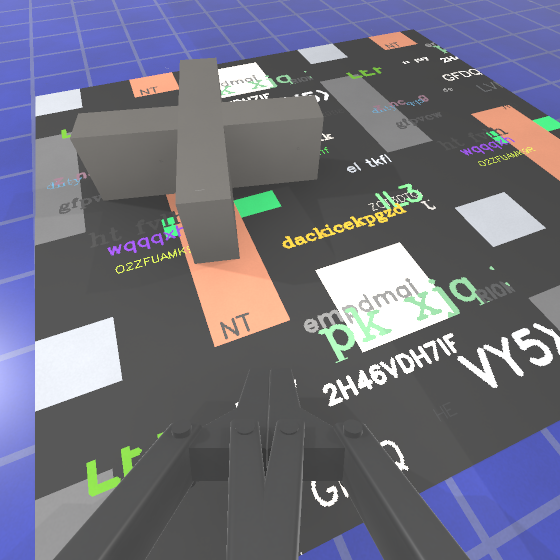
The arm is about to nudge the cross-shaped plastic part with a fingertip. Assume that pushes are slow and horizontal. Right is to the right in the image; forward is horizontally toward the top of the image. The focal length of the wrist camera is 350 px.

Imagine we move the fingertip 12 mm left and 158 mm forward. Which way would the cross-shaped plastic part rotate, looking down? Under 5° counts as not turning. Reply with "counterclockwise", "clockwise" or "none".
counterclockwise
